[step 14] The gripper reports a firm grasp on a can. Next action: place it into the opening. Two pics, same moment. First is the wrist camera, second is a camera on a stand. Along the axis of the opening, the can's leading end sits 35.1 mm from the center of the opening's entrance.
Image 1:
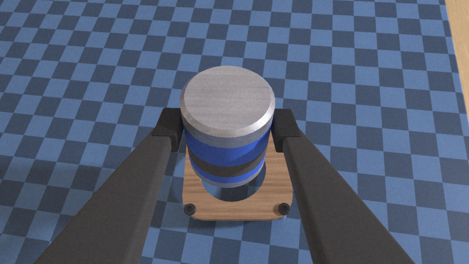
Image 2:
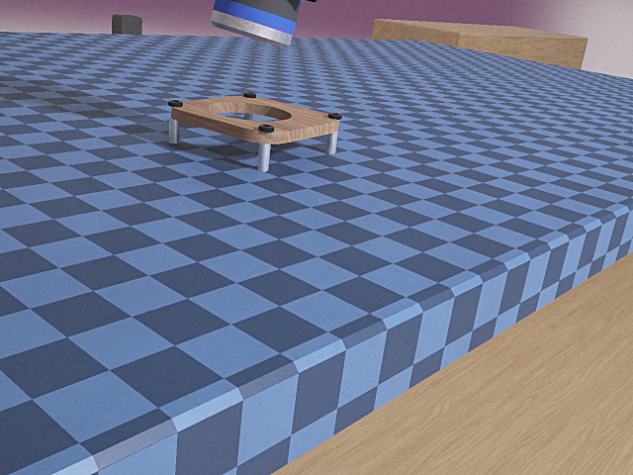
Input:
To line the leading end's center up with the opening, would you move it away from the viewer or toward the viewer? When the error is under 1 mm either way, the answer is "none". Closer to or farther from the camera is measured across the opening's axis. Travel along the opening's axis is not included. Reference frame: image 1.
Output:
away
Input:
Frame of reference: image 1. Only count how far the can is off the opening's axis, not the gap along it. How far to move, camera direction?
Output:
5.1 mm away from the camera.
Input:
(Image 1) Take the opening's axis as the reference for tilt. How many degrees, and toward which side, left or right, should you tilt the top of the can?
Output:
8 degrees, left
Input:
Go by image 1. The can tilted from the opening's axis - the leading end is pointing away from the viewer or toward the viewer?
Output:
toward
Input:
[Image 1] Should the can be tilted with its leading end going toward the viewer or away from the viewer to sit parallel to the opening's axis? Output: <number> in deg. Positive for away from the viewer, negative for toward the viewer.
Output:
9
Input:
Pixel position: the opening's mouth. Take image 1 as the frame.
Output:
(232, 168)
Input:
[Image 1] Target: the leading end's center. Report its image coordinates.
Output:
(227, 155)
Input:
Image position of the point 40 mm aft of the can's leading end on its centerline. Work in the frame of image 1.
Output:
(227, 103)
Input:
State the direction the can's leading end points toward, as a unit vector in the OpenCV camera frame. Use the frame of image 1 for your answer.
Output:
[-0.02, 0.59, 0.81]
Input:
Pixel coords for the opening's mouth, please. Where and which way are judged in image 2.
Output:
(249, 111)
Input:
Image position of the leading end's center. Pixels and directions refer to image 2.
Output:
(248, 37)
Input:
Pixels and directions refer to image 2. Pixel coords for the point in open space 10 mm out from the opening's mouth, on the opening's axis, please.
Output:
(250, 90)
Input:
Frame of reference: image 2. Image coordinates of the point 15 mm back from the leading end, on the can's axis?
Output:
(257, 4)
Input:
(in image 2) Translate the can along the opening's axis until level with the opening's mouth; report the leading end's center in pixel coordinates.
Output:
(242, 112)
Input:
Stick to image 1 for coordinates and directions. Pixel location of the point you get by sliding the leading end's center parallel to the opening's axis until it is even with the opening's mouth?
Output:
(232, 176)
